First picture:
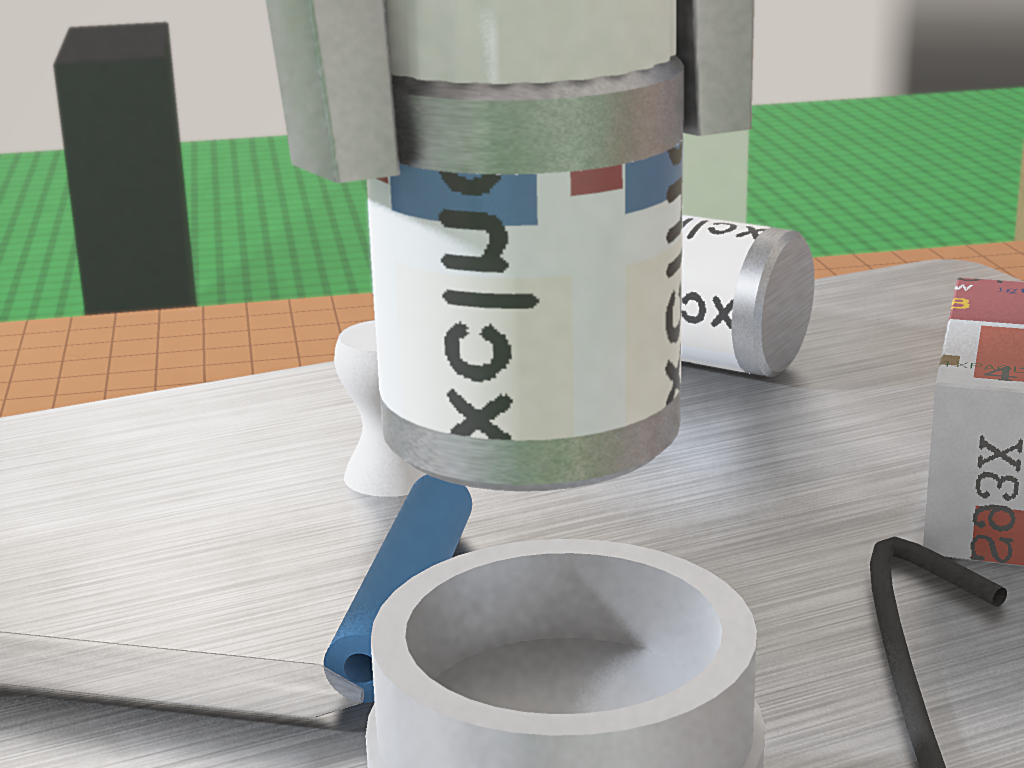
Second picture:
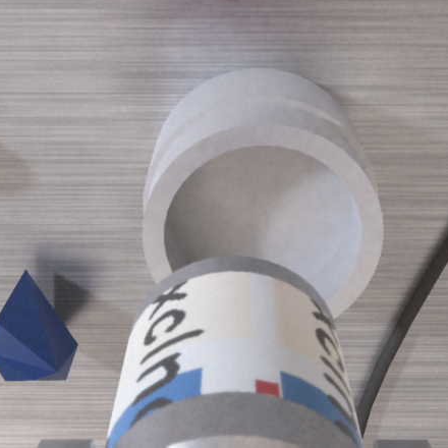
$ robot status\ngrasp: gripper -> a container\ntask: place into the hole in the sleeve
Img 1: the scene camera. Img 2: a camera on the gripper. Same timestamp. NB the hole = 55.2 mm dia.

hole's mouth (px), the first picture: (563, 626)
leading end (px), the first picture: (531, 434)
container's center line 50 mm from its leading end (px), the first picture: (523, 126)
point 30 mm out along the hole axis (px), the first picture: (560, 470)
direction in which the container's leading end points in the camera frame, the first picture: [0.03, 0.93, 0.36]
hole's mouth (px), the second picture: (262, 238)
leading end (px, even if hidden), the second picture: (233, 343)
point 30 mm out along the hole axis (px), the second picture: (267, 294)
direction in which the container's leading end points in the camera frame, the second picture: [0.00, -0.36, 0.93]
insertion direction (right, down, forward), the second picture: [0.00, -0.37, 0.93]
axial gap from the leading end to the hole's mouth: 40.7 mm
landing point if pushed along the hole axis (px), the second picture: (233, 259)
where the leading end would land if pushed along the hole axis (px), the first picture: (536, 654)
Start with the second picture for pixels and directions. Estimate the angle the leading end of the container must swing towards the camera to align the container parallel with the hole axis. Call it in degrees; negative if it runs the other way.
1
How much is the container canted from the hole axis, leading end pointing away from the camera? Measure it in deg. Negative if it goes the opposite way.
1
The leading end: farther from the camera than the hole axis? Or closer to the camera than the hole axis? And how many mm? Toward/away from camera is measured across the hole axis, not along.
farther, 6.1 mm
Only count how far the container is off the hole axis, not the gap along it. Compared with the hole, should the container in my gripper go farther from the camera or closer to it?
It should go closer to the camera.
